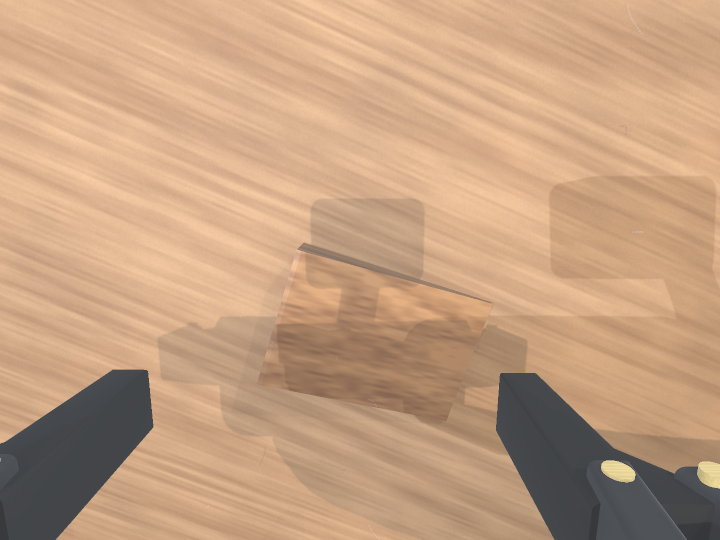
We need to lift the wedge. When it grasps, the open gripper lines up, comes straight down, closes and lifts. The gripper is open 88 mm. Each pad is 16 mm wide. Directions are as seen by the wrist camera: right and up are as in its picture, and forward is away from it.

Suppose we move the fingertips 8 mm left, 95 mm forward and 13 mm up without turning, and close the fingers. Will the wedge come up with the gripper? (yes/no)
no

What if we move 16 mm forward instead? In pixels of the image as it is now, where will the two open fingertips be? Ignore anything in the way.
(176, 383) and (480, 386)

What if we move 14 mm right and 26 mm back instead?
(157, 440) and (613, 444)

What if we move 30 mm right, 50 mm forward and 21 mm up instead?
(297, 303) and (536, 305)

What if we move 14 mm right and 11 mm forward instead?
(219, 387) and (534, 390)

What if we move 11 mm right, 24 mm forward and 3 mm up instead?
(223, 365) and (509, 368)
